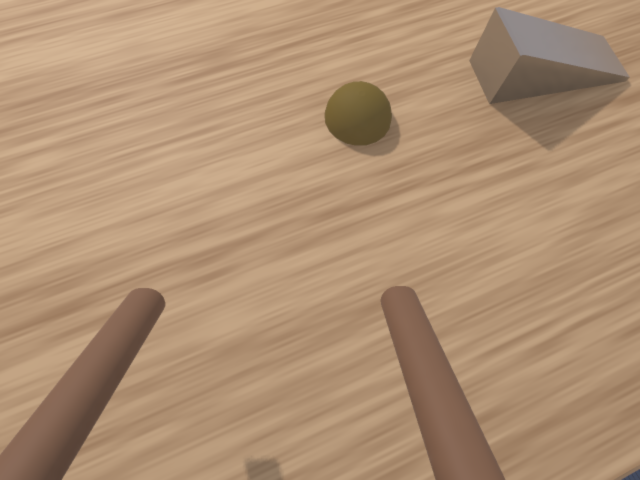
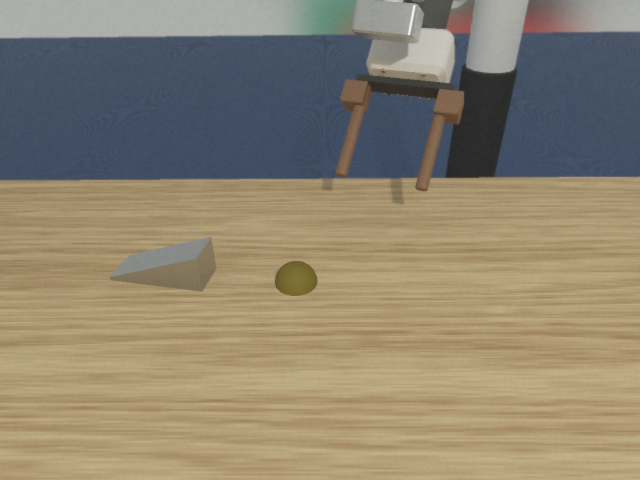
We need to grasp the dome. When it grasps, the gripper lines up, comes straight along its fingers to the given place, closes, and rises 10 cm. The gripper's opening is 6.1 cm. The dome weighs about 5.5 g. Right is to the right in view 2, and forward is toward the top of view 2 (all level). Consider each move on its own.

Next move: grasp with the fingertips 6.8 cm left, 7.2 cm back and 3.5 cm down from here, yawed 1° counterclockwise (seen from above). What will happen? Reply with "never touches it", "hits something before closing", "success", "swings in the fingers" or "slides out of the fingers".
slides out of the fingers

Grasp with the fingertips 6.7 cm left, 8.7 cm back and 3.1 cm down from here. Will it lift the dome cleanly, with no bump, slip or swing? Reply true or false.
false

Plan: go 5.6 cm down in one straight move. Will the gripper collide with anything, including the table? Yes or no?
Yes

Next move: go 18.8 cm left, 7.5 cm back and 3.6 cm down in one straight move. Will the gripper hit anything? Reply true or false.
true
